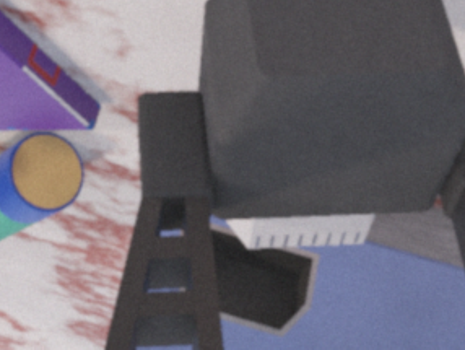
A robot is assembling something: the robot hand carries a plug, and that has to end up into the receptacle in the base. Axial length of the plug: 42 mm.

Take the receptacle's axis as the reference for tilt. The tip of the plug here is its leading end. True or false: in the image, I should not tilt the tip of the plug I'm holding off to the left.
False
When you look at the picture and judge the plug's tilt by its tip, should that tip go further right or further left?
The tip should go further left.
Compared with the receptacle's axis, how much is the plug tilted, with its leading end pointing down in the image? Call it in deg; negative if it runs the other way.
+9
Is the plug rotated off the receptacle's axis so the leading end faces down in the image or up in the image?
down
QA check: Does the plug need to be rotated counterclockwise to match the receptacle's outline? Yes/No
No
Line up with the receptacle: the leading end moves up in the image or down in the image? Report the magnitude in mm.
0.5 mm down
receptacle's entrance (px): x=242, y=277
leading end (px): x=297, y=202
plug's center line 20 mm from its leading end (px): x=316, y=128
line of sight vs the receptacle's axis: 18°
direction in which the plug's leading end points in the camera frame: [0.01, 0.66, 0.75]
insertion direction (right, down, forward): [-0.06, 0.53, 0.85]
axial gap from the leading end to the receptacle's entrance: 40.1 mm
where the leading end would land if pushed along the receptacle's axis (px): x=250, y=275
